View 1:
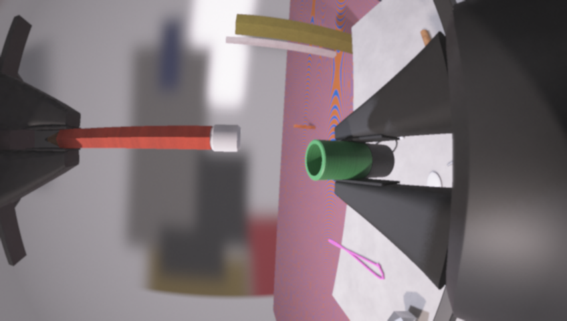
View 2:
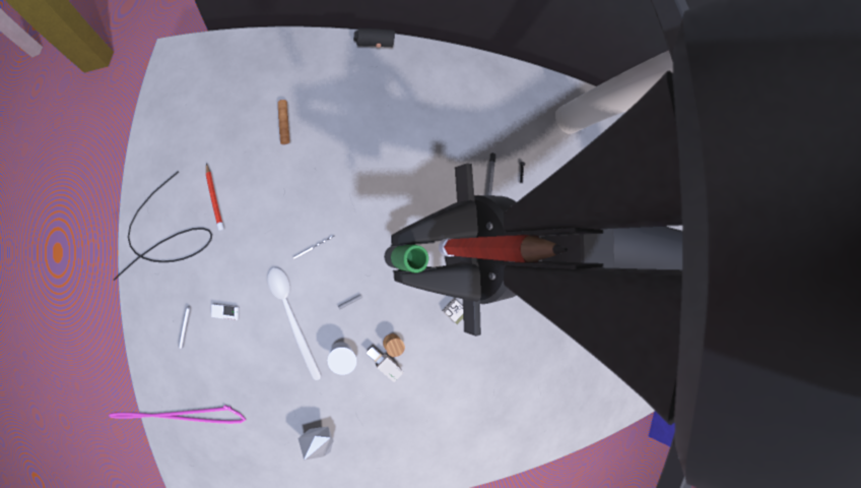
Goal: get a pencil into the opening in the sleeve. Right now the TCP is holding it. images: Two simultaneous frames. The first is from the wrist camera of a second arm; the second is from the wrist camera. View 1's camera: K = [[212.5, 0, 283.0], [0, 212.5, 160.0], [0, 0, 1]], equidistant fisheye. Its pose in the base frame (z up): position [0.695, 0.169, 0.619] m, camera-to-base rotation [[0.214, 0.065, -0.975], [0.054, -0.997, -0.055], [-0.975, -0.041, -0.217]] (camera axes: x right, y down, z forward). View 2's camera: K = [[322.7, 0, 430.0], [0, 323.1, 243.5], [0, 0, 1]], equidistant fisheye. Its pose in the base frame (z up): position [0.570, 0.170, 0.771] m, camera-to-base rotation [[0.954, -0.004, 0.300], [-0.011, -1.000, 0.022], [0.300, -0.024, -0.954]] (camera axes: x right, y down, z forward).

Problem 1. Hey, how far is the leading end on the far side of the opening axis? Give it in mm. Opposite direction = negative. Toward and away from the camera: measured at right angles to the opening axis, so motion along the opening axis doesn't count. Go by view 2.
+3.3

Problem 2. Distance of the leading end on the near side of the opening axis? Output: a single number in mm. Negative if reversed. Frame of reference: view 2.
-3.3

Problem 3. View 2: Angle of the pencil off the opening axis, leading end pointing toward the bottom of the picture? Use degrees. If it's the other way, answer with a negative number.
-1

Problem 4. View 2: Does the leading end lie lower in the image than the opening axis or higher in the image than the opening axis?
Higher

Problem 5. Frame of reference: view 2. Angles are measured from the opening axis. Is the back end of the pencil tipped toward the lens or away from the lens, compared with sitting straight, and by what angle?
Toward the lens, 11°

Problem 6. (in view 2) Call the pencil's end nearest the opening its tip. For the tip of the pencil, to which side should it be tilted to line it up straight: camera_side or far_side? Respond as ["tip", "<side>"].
["tip", "camera_side"]
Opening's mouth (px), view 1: (313, 159)
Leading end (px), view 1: (240, 138)
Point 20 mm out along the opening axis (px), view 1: (263, 159)
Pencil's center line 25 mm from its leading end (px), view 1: (167, 137)
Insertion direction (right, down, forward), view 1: [0.94, 0.01, 0.35]
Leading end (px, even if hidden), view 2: (446, 247)
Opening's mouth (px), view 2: (416, 258)
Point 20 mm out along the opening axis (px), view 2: (431, 260)
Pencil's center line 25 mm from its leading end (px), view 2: (463, 247)
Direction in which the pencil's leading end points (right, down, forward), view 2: [-0.25, 0.00, 0.97]
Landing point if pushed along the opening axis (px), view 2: (422, 247)
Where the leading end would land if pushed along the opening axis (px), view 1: (319, 142)
